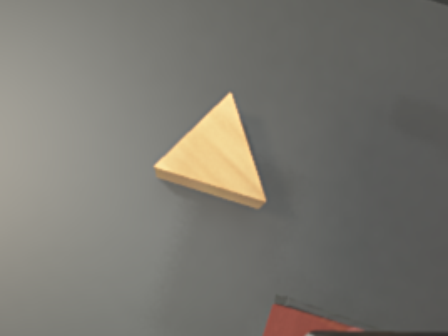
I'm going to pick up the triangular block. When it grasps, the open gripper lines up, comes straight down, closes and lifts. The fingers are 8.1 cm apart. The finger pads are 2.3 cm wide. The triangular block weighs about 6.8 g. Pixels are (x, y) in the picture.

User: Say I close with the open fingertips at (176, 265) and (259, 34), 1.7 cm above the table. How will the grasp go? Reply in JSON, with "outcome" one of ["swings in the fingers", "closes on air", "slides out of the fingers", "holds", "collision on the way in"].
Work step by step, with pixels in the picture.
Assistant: Way in: clear.
The fingers overlap it by 0.4 cm from their tips.
Width at the pads: 3.0 cm
Once gripped, the pads press on it head-on.
Weight: about 6.8 g
Center of mass: (215, 159), 0.2 cm horizontally from the middle of where it's gripped
The pads can hold that.
Answer: {"outcome": "holds"}
